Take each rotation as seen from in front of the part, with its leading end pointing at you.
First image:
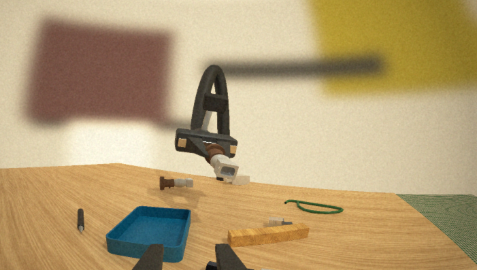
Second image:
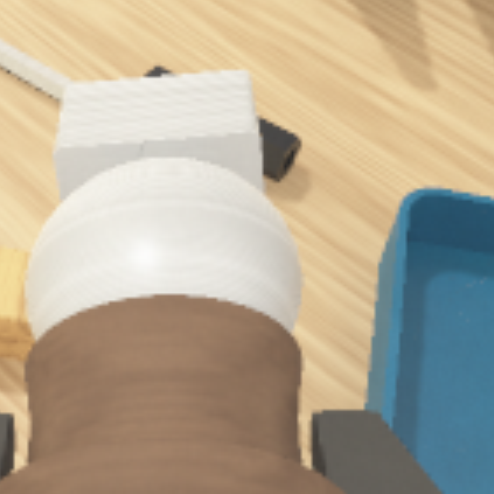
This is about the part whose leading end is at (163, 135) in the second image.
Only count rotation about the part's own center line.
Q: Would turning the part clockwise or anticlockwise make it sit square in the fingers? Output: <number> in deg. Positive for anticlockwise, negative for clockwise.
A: 5
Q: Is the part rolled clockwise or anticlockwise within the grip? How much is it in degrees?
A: 5° clockwise
